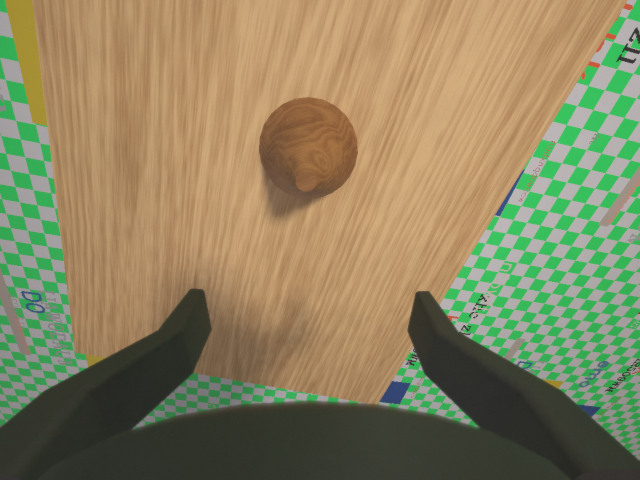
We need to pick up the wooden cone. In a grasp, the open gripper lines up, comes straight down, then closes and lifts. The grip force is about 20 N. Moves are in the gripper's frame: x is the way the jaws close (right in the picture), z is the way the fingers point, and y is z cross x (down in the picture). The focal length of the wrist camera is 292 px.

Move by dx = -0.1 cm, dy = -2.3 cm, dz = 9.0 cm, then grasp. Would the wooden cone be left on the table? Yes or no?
No

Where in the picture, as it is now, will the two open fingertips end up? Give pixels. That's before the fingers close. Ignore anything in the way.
[251, 171] and [370, 174]

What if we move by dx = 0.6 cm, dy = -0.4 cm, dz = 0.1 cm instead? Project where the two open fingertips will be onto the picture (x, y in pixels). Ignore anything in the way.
[227, 299] and [430, 301]

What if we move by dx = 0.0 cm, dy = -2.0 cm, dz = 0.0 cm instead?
[198, 259] and [422, 262]

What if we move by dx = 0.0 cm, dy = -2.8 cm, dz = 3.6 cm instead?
[226, 193] and [397, 197]

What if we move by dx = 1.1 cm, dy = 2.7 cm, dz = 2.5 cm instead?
[260, 320] and [409, 321]

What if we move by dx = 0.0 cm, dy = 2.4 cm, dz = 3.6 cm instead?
[240, 299] and [380, 300]

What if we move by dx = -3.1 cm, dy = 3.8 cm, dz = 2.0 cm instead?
[166, 345] and [317, 346]

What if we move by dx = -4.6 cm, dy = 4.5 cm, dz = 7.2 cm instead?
[180, 287] and [291, 288]

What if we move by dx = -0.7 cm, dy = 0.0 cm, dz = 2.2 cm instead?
[207, 273] and [377, 275]
